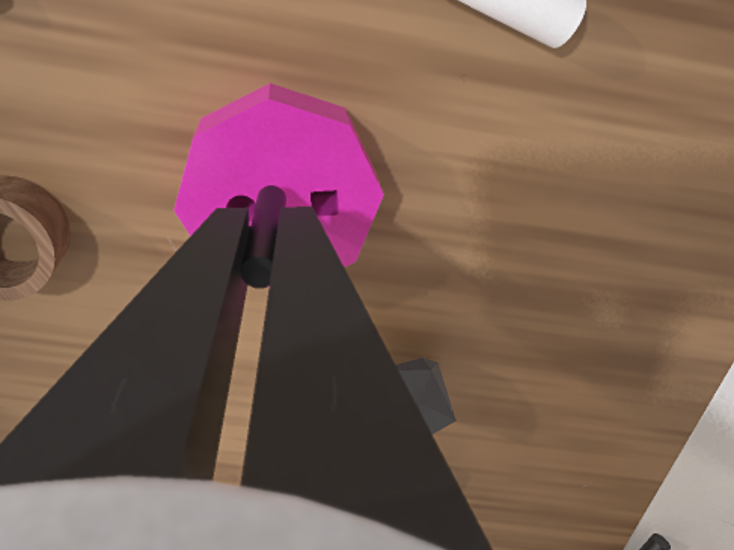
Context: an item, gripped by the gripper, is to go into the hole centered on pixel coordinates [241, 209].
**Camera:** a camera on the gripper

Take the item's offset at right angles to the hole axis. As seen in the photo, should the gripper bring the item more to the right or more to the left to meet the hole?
It should bring it more to the left.
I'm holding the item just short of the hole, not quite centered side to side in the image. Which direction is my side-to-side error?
Rightward.
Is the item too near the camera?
Yes
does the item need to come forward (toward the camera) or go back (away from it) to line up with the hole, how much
back, 6 mm
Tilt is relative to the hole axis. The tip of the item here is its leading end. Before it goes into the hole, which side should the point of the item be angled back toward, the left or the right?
It should be angled back toward the left.
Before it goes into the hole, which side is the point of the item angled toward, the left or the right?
It's angled toward the right.
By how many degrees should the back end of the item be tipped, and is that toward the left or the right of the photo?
3°, toward the right.
